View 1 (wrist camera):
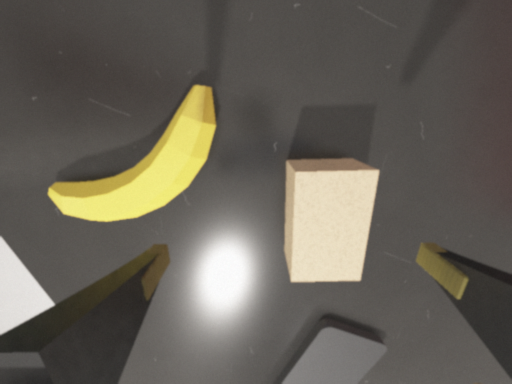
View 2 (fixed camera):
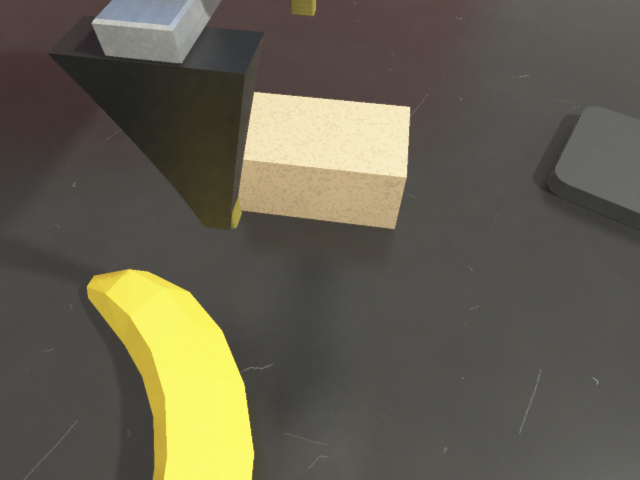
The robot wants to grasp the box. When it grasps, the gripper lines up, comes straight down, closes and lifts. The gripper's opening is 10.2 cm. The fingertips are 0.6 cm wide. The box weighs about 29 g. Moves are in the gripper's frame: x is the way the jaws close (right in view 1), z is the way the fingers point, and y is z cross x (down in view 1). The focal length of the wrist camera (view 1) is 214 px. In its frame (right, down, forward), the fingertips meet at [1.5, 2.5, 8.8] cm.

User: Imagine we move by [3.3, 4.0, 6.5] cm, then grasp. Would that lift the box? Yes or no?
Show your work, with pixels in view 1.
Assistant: Open fingertips: [253, 246] and [387, 245]
Their height above the table: 0.8 cm
Way in: clear.
The fingers overlap it by 2.6 cm from their tips.
Width at the pads: 4.5 cm
Once gripped, the pads press on it head-on.
Weight: about 29 g
Center of mass: [322, 218], 2.8 cm horizontally from the middle of where it's gripped
The pads can hold that.
Answer: Yes
